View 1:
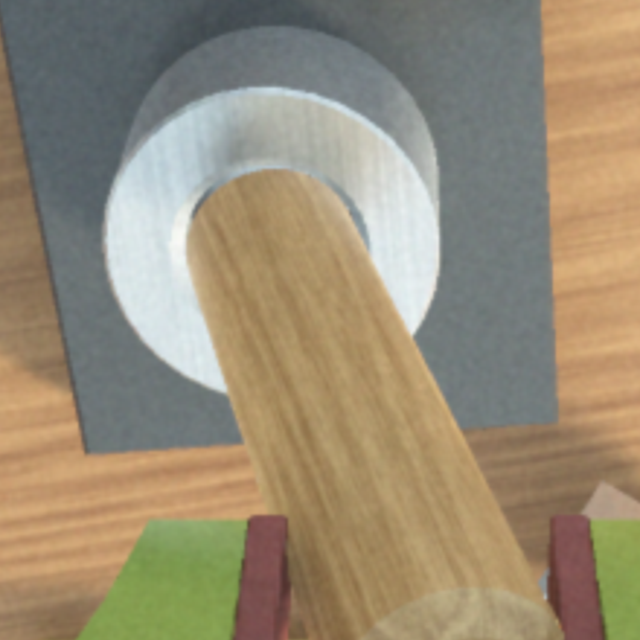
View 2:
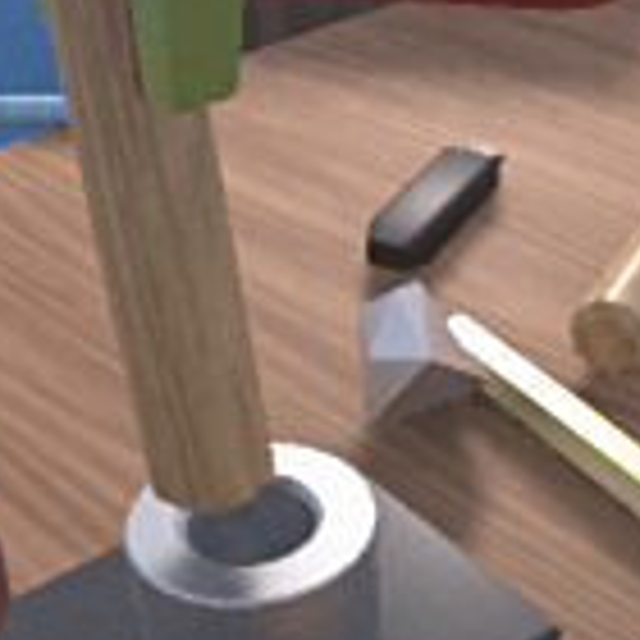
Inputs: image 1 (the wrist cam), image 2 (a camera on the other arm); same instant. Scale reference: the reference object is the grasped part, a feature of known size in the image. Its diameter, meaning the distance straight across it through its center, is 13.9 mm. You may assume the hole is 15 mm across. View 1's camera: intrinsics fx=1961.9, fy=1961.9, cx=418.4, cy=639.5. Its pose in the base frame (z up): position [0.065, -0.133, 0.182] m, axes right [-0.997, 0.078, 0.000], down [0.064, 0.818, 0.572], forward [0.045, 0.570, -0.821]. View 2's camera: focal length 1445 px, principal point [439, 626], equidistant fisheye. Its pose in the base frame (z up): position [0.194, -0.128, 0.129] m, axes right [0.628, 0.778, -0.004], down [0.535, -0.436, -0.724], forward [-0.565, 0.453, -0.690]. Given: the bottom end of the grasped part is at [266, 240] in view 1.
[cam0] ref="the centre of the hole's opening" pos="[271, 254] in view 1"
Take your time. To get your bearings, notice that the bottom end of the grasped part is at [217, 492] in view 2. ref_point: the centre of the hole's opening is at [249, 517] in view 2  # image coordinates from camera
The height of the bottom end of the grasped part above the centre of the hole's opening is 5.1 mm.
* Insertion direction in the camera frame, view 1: [0.00, -0.57, 0.82]
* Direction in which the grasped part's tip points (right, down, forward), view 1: [-0.23, -0.57, 0.79]
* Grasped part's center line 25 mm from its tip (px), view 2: [172, 277]
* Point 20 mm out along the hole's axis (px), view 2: [232, 369]
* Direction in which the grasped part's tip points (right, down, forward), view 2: [0.12, 0.84, 0.53]
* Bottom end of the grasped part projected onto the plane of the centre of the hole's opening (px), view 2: [221, 528]
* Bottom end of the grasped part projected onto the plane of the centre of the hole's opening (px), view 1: [270, 215]
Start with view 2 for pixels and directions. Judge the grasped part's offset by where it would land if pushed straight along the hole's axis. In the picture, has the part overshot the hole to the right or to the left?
It has overshot to the left.
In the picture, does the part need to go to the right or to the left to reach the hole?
It needs to go to the right.
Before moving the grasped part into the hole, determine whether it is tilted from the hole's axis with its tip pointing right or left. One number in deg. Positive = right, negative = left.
4.6
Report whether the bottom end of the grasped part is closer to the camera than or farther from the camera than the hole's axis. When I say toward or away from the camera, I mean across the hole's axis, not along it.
Closer
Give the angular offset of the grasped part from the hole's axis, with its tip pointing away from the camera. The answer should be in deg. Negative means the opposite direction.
-12.6
